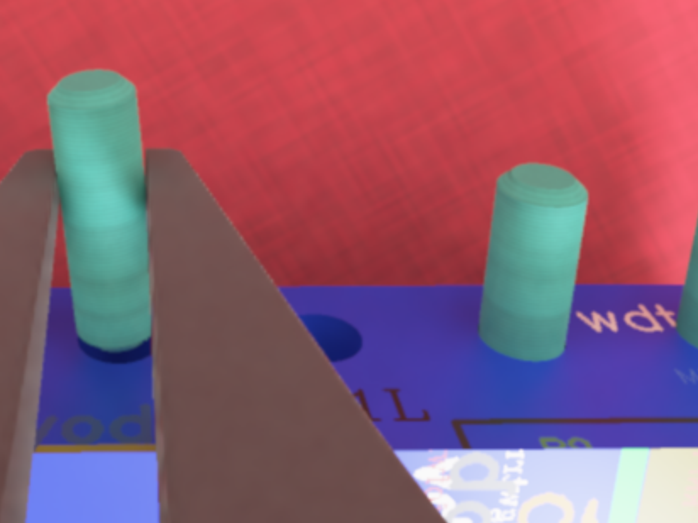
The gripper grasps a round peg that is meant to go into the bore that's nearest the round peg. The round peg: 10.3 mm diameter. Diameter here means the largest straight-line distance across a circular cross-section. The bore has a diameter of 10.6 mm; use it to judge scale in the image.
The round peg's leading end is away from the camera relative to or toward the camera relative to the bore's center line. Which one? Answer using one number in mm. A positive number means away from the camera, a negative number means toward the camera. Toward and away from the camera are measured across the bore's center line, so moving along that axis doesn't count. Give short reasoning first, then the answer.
Tip at (118, 334), bore at (119, 338)
Gap along the axis ≈ 1.4 mm
Pushed straight in, it lands at (119, 343)
Its miss has a component of 5.1 px toward the camera
Scale that way ≈ 4.63 px/mm
Offset = 5.1 / 4.63 = 1.1 mm
Final answer: -1.1

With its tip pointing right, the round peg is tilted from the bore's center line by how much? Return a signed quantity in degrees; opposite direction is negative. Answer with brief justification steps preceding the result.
Tip at (118, 334)
30 mm back along its center line: (93, 113)
If it were straight, that would be at (117, 113)
The difference has a component of 23.8 px left
At about 8.59 px/mm, that's 23.8 / 8.59 = 2.8 mm
Its back end leans asin(2.8 / 30) = 5° that way, so its tip points right
Final answer: 5

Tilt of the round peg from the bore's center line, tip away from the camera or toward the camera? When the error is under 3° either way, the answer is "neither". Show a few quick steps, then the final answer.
If it were straight, the round peg would be seen about 56° from end-on
It's seen about 57° from end-on
Its back end leans 57 - 56 = 1° away from the camera, so its tip points toward the camera
Final answer: neither

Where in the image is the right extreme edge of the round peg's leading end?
(147, 331)

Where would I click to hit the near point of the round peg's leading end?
(119, 351)

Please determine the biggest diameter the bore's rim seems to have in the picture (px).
83 px

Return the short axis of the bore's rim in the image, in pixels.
48 px

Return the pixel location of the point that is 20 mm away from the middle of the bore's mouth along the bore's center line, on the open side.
(118, 197)
